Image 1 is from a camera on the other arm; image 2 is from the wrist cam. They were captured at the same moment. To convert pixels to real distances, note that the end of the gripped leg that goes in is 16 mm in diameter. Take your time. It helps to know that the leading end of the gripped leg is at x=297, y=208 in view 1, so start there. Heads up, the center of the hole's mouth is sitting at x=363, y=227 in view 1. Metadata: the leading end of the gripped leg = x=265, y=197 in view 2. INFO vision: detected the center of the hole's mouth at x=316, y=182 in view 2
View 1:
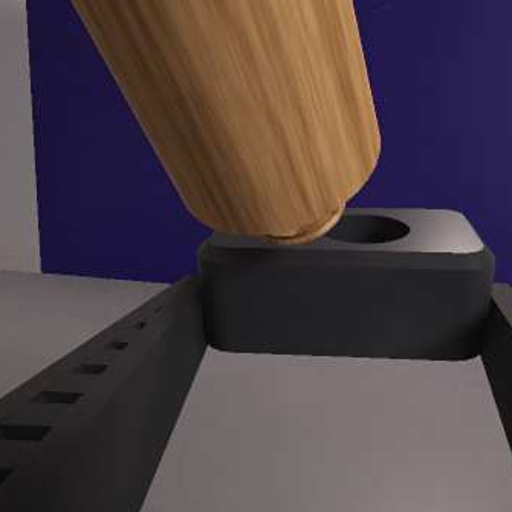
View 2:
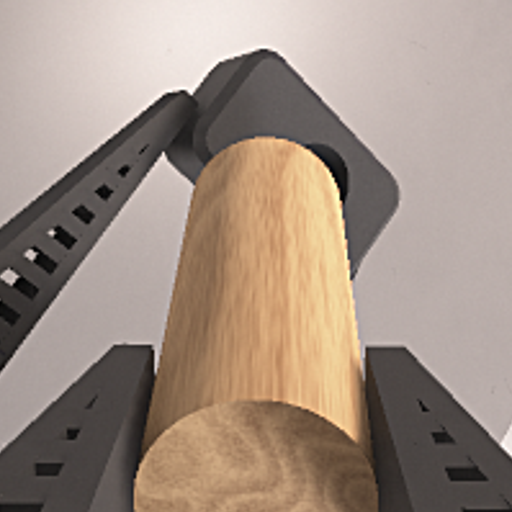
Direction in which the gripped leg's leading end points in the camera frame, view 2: [0.03, -0.40, 0.91]
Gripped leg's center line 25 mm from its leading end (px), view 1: x=242, y=61
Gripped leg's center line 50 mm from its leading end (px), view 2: x=262, y=293
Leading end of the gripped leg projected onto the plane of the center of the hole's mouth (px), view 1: x=297, y=250
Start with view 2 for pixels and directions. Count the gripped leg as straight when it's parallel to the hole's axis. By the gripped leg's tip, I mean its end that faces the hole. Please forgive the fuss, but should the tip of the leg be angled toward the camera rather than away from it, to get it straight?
Yes
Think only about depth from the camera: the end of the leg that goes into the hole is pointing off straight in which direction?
Away from the camera
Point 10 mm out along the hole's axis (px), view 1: x=364, y=172
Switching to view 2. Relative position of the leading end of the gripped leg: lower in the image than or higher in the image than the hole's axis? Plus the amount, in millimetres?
Lower, 3 mm
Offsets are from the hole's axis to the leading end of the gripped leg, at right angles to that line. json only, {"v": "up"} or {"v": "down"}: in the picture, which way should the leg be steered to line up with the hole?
{"v": "up"}
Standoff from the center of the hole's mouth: 7 mm
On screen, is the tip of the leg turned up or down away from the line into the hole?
up
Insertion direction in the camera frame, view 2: [-0.45, -0.13, 0.88]
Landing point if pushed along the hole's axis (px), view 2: x=250, y=196
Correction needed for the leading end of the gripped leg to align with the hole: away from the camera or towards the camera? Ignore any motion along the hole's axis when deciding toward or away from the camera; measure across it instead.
Away
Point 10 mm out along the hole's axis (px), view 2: x=342, y=182
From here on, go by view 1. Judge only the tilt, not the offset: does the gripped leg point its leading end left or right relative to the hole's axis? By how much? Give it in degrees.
Right, 12 degrees
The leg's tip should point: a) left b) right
a
